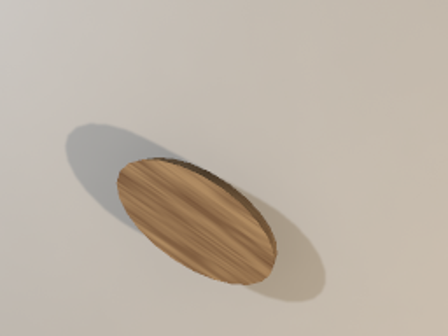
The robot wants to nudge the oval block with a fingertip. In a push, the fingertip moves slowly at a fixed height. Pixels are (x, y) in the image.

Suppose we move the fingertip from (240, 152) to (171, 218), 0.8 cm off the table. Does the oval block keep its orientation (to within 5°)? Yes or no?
No
